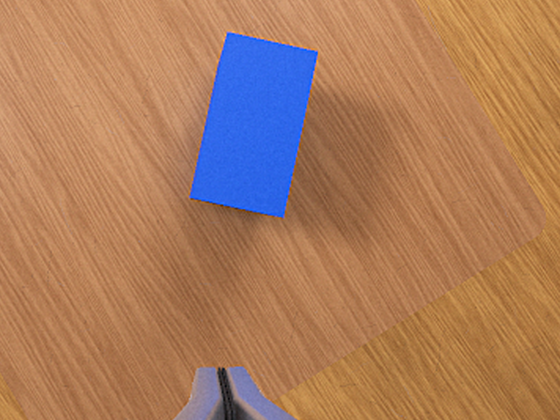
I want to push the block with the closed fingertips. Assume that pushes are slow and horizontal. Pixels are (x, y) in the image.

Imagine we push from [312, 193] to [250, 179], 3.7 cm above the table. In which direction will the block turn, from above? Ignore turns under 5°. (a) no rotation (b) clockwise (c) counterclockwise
b

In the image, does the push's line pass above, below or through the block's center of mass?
Below it

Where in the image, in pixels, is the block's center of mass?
[246, 132]

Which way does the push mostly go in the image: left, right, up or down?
left
